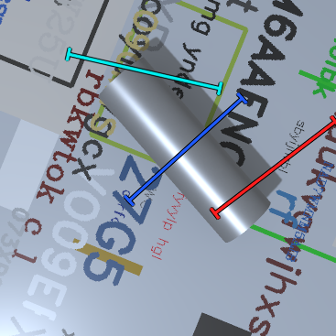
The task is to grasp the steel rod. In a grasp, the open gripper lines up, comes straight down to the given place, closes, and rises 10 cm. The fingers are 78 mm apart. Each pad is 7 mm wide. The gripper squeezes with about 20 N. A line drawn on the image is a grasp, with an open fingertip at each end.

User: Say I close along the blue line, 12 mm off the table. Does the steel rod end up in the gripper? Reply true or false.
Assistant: true
